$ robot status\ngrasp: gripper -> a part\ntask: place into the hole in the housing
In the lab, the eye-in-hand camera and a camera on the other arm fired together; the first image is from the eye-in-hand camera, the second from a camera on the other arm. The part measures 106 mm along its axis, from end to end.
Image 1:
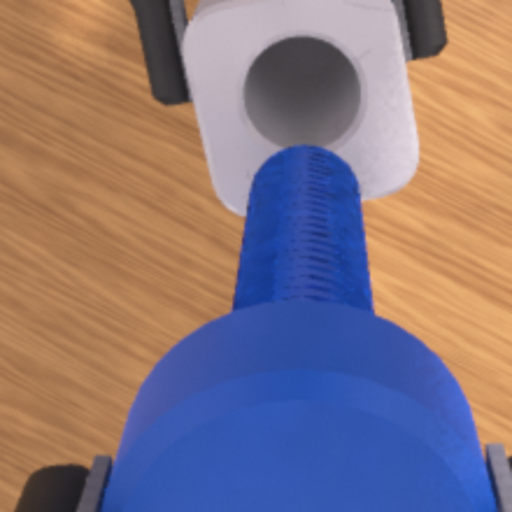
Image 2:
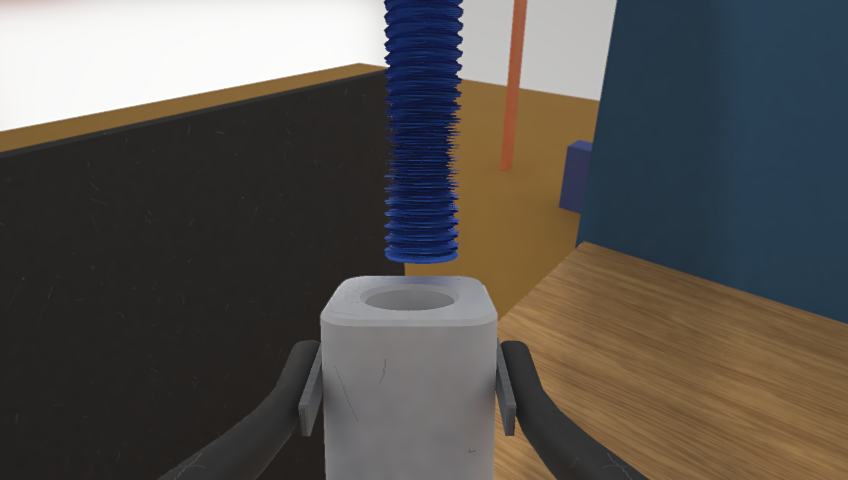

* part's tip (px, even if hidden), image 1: (304, 196)
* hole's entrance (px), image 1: (302, 96)
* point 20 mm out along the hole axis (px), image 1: (302, 126)
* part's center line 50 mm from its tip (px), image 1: (303, 313)
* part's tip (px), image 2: (421, 256)
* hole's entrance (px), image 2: (409, 295)
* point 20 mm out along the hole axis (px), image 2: (409, 210)
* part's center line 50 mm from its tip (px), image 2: (423, 58)
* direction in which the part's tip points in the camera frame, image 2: [-0.01, 0.99, 0.16]
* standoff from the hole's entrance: 6.1 mm
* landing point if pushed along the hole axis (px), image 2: (421, 279)
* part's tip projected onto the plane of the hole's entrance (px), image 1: (304, 185)

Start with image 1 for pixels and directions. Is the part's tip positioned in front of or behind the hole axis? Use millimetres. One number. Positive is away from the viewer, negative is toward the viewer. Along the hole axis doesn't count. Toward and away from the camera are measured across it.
+16.5

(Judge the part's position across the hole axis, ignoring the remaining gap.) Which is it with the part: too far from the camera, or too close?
Too far from the camera, 16.5 mm.

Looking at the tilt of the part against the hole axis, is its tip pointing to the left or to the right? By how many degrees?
right, 1 deg

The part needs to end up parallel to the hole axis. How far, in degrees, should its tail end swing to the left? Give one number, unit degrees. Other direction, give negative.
-1

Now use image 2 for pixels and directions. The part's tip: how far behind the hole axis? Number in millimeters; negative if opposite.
+16.3
